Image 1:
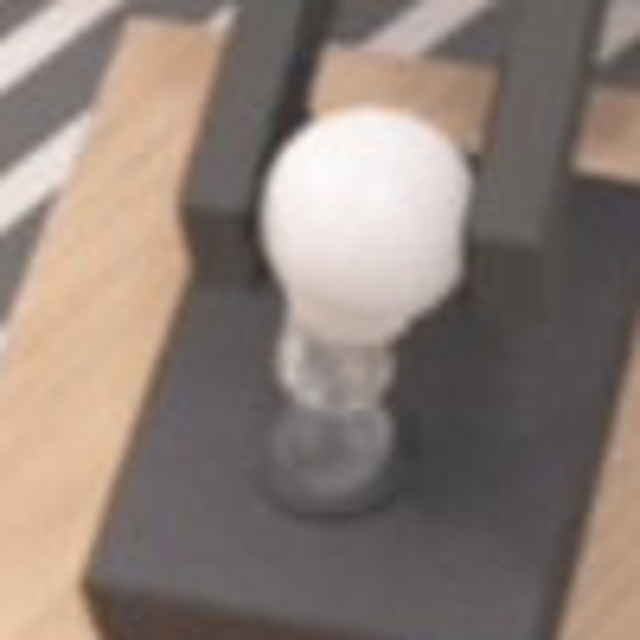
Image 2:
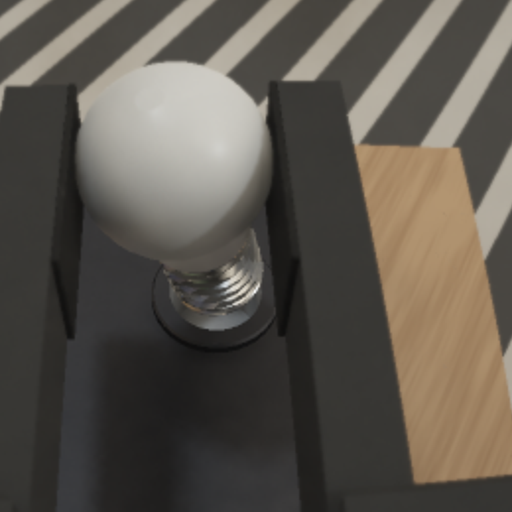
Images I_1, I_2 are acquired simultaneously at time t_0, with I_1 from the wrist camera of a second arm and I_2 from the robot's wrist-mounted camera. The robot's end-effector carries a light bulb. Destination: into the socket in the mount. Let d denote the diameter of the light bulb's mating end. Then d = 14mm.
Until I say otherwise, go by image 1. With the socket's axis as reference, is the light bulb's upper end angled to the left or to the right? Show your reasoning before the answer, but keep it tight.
Leading end at (332, 370)
30 mm back along its center line: (371, 212)
If it were straight, that would be at (308, 222)
The difference has a component of 64.1 px to the right
At about 9.01 px/mm, that's 64.1 / 9.01 = 7.1 mm
Its upper end leans asin(7.1 / 30) = 14° that way, so its leading end points to the left
So: Right
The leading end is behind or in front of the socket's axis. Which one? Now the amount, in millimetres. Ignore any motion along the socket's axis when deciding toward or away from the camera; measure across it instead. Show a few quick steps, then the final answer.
Image 1: leading end at (332, 370), socket at (332, 440)
Image 2: leading end at (218, 276), socket at (215, 290)
Let g be the gap along the axis, d the offset away from image 1's camera, and s the offset to the right in image 1
s ≈ 1.4 mm
In image 1 it looks 8.4 mm out along the axis: 0.54 g + 0.84 d = 8.4
In image 2 it looks 2.2 mm out along the axis: 0.56 g - 0.75 d - 0.34 s = 2.2
Solving: g = 9.8 mm, d = 3.7 mm
So: Behind, 3.7 mm
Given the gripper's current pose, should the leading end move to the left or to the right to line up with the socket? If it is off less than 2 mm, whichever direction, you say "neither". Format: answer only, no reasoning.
neither
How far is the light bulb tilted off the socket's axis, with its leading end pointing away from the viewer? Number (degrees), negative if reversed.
-1
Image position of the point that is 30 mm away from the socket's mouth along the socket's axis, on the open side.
(308, 301)
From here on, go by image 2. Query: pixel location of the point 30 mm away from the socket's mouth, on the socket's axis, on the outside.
(222, 164)
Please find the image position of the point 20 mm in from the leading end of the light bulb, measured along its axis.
(190, 203)
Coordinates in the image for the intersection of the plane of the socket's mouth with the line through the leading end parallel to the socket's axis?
(216, 311)
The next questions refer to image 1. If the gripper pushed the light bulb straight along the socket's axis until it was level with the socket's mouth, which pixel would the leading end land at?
(339, 414)
